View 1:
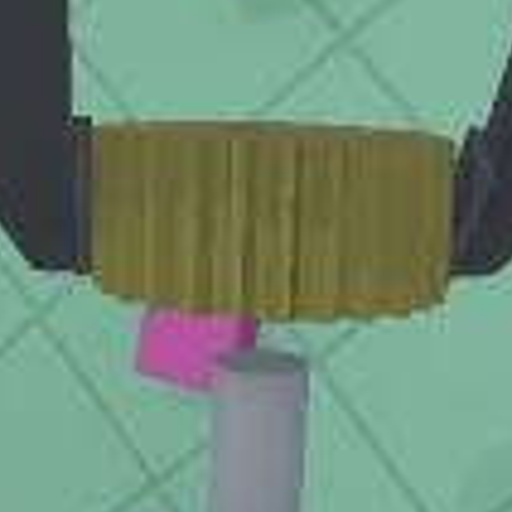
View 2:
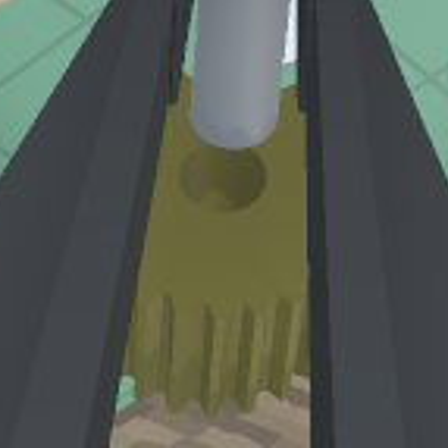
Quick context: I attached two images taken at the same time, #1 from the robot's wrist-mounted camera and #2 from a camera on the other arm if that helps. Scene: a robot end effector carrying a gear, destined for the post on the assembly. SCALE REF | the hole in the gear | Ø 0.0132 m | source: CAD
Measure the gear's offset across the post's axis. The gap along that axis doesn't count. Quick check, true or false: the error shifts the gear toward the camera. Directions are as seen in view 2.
True

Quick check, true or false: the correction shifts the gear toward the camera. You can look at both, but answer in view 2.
False
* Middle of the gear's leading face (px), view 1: (269, 282)
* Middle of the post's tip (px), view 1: (261, 361)
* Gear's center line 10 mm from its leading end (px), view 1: (272, 205)
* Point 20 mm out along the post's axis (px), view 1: (266, 209)
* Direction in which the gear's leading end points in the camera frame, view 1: [0.00, 0.95, 0.31]
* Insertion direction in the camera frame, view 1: [0.00, 0.95, 0.31]
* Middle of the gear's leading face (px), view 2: (222, 175)
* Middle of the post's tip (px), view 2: (233, 114)
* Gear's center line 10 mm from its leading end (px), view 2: (218, 223)
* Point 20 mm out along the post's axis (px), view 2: (224, 213)
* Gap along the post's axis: 10.8 mm
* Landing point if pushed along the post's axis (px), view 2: (227, 120)
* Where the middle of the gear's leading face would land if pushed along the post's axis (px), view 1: (266, 364)
